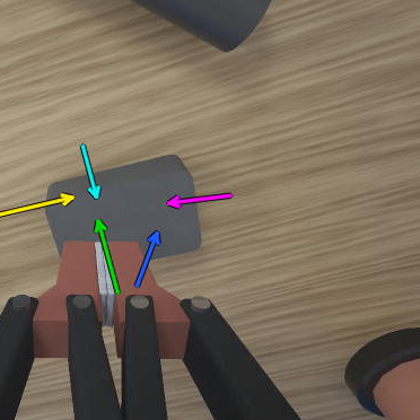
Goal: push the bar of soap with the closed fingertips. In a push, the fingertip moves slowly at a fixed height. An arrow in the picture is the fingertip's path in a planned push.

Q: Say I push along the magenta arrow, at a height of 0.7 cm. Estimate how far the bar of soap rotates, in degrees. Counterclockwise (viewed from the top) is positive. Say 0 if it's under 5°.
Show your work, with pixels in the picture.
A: The push goes from [230, 195] to [169, 203].
In the picture, it goes mostly left.
The center of mass is at [122, 216]. Projected to the push's height, it's at [121, 211].
The push's line passes through the center of mass.
Pushing left, through the center of mass, slides it with almost no turn.
Answer: 0
